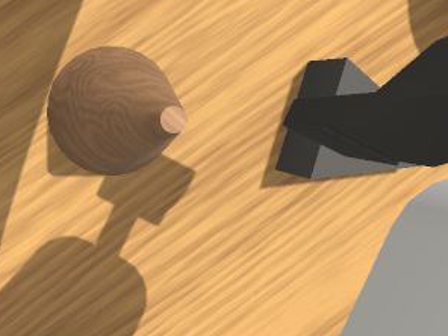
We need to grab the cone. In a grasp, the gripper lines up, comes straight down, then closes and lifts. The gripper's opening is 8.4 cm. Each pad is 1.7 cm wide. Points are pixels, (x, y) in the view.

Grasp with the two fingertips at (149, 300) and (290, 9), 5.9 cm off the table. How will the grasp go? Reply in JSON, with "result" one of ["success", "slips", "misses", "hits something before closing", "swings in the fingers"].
{"result": "misses"}
